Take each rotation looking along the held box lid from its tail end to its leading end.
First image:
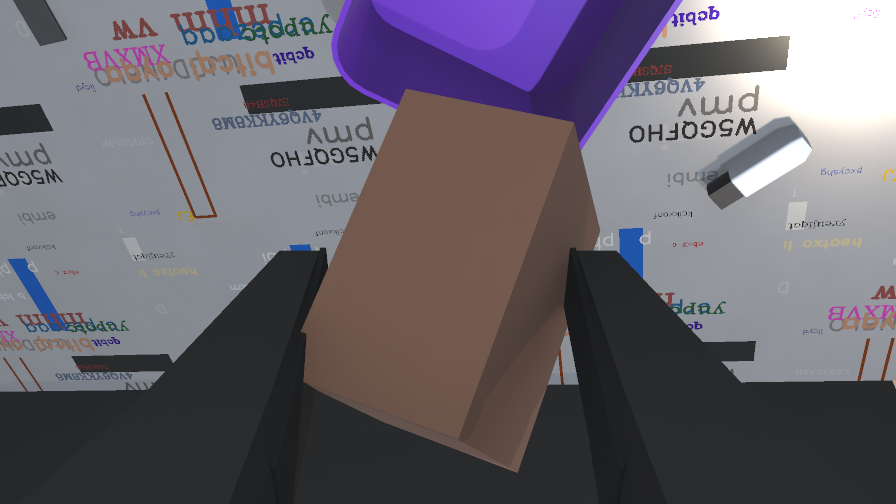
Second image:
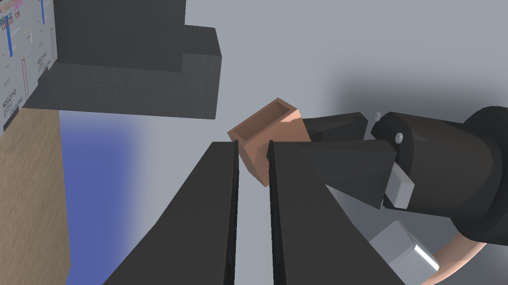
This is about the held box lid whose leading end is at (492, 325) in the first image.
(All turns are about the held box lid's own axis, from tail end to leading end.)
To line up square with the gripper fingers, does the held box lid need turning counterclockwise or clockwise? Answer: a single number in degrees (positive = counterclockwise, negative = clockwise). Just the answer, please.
22
